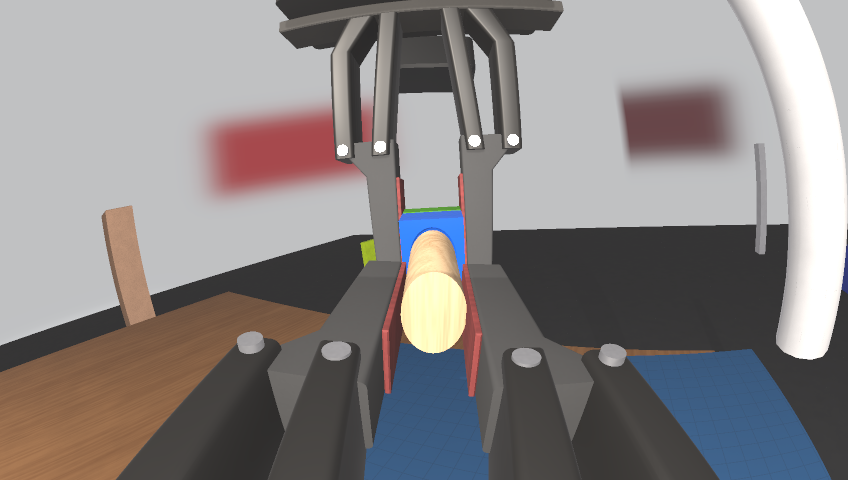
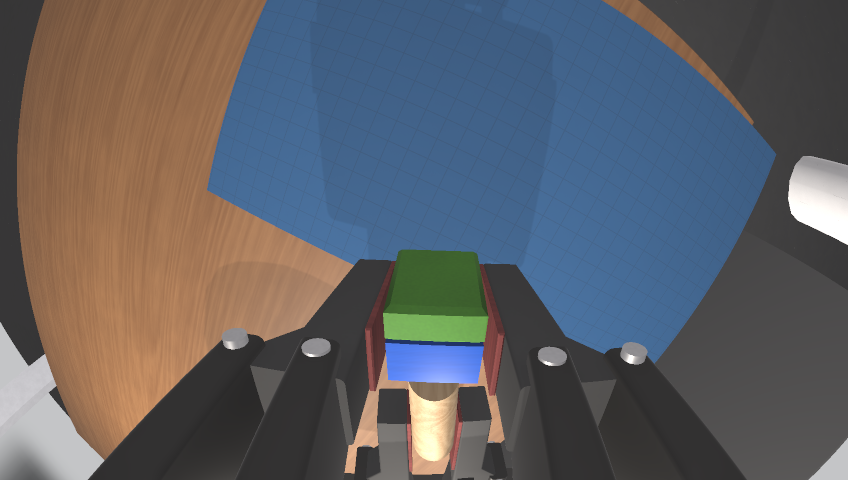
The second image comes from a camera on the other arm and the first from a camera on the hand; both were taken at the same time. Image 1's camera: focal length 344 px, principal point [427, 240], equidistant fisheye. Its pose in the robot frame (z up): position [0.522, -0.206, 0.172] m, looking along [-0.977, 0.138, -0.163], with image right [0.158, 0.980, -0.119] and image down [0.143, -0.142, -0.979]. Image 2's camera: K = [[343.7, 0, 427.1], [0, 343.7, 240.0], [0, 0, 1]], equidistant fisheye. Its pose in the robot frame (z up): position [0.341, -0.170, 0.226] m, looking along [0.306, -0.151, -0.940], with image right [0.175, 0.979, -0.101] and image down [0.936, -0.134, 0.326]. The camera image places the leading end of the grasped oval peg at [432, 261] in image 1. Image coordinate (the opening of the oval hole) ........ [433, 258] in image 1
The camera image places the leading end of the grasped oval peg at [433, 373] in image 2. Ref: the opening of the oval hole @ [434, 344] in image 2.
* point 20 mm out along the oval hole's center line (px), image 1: [432, 279]
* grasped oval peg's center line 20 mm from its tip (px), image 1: [433, 285]
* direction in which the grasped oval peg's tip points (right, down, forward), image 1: [0.01, -0.28, 0.96]
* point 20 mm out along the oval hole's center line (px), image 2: [432, 387]
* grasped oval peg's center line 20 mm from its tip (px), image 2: [433, 410]
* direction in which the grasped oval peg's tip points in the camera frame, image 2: [-0.01, -0.90, -0.43]
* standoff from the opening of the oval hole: 10 mm
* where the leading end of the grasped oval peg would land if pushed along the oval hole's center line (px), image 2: [434, 349]
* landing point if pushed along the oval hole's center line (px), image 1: [433, 252]
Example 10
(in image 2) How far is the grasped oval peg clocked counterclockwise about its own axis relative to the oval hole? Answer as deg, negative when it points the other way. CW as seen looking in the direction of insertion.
-4
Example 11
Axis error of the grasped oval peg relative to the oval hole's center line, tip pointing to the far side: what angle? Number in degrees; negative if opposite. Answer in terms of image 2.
0
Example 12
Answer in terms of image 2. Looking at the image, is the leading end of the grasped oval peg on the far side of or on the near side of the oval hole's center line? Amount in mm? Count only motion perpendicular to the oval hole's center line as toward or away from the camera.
2 mm to the near side
